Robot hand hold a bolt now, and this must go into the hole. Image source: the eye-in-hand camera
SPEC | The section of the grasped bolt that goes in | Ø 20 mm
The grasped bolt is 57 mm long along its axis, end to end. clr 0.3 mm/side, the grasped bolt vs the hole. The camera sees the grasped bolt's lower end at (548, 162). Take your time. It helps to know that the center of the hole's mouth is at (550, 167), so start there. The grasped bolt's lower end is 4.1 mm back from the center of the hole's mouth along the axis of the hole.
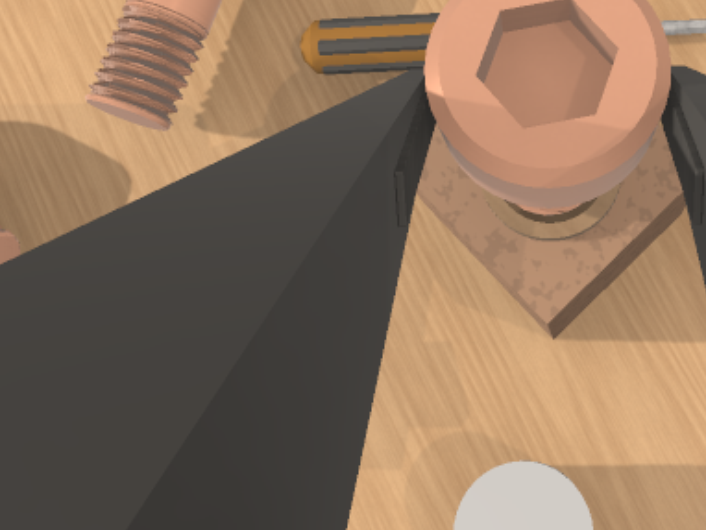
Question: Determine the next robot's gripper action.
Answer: It's lined up and straight, so slide it straight in.
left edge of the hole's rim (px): (494, 168)
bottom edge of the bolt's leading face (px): (548, 212)
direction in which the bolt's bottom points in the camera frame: [0.04, 0.25, 0.97]
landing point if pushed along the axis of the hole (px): (549, 167)
